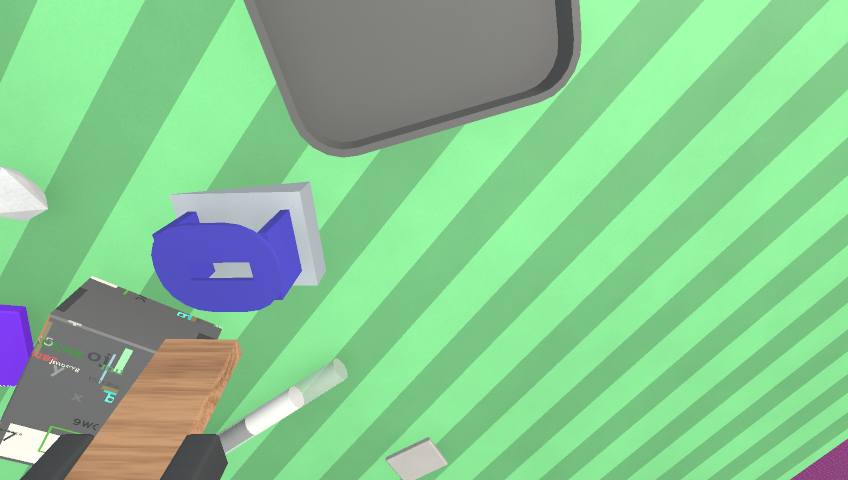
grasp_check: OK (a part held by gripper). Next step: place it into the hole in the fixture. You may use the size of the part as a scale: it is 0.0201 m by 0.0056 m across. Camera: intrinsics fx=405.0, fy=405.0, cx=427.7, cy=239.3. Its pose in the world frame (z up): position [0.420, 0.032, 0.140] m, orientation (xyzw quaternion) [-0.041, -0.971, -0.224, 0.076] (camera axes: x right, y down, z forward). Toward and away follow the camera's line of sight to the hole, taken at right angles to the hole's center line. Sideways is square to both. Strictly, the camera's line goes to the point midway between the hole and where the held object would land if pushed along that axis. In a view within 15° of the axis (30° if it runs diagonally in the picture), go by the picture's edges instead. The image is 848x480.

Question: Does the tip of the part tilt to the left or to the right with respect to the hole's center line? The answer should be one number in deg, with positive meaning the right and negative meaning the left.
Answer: -7
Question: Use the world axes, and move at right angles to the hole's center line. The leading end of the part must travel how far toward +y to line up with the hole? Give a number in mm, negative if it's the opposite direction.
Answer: -14.4
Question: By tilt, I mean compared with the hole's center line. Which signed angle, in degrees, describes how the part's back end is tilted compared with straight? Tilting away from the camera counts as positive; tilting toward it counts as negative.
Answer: +4°
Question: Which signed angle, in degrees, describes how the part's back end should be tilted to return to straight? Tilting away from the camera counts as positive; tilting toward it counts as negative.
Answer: -4°
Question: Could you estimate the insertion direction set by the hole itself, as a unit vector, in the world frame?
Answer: [-0.23, 0.00, -0.97]
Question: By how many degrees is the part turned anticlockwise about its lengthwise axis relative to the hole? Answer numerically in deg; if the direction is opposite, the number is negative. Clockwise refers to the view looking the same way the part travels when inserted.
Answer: -3
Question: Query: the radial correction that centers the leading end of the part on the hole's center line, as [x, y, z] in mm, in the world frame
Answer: [0.9, -14.4, -0.2]
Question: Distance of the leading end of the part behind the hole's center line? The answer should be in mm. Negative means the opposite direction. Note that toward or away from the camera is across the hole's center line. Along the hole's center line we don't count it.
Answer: 9.1
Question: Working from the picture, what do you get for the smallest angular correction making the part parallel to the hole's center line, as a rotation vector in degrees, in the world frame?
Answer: [8, 2, -2]
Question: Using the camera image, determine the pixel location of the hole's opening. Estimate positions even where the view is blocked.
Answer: [218, 271]
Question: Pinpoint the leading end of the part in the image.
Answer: [204, 345]
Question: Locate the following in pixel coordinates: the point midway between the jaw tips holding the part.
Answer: [147, 448]
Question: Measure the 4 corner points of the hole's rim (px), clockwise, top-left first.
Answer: [183, 263], [249, 262], [253, 280], [189, 280]
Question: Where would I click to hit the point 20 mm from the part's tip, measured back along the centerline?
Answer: [166, 409]
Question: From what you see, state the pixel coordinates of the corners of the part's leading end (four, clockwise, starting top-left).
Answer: [166, 338], [237, 338], [242, 352], [173, 351]
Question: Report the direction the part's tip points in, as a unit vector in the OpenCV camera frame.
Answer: [0.02, -0.56, 0.83]
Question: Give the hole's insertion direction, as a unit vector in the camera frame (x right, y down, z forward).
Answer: [0.06, -0.44, 0.89]
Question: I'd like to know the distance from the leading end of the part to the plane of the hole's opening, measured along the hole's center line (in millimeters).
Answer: 16.6
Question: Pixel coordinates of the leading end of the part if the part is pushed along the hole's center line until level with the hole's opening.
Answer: [233, 310]
